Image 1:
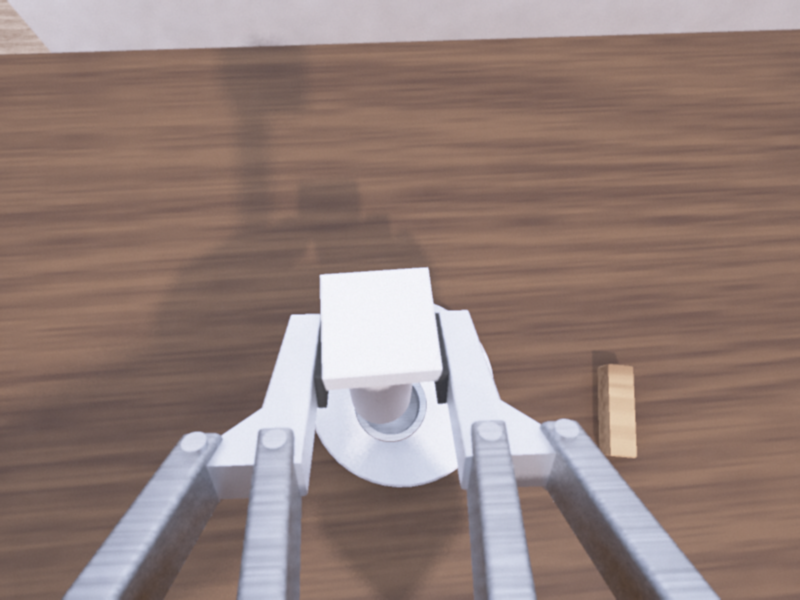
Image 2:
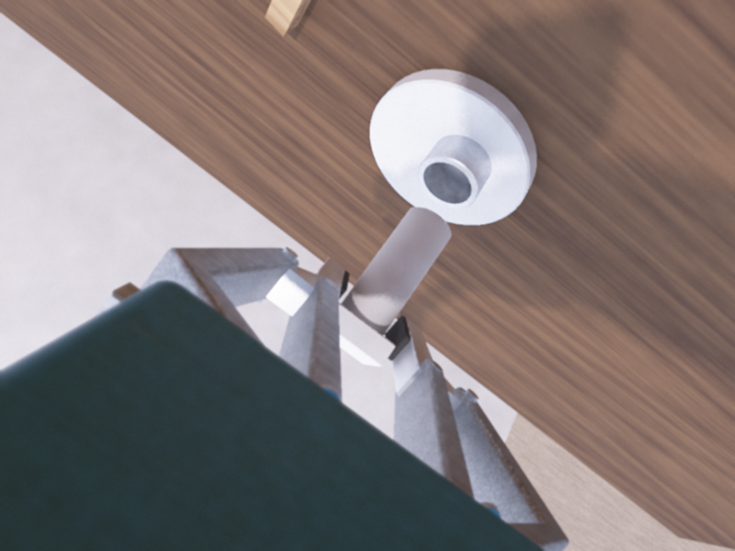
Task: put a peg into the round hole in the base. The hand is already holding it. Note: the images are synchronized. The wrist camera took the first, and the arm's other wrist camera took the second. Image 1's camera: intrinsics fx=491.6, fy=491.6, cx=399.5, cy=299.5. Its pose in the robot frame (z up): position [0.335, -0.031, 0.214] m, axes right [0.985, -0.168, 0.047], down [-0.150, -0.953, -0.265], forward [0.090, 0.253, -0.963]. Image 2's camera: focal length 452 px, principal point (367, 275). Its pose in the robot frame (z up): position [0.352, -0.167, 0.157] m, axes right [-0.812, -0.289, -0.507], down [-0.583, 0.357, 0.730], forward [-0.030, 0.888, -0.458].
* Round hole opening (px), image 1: (390, 404)
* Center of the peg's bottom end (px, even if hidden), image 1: (380, 395)
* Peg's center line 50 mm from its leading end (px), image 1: (379, 338)
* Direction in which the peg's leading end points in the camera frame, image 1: [-0.02, 0.46, 0.89]
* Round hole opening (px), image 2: (446, 183)
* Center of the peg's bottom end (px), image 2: (431, 221)
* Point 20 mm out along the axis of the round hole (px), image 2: (425, 215)
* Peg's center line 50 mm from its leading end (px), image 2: (361, 320)
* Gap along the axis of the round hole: 19 mm
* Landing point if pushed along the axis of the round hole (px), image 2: (450, 191)
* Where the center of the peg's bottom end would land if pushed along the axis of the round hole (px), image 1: (380, 399)

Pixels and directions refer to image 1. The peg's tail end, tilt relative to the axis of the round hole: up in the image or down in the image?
Up

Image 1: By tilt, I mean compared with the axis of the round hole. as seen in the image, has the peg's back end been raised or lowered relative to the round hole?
it's been raised.

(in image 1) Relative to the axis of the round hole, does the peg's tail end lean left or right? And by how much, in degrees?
Left, 1°

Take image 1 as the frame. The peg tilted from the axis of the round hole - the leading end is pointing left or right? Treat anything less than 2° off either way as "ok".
ok

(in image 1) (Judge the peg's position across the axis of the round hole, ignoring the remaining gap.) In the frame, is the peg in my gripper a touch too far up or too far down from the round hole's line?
up

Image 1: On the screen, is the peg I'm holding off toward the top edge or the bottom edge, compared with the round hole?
top

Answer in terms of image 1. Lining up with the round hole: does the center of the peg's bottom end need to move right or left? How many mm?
Right, 4 mm

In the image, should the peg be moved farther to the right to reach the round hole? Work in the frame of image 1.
Yes

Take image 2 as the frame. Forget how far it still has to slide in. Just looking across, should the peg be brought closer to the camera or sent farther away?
closer

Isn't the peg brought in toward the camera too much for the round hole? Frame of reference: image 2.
No

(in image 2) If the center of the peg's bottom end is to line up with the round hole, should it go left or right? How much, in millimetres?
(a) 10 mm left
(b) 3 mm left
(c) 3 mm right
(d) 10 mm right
b

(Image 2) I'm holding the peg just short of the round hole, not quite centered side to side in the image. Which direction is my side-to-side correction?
Leftward.
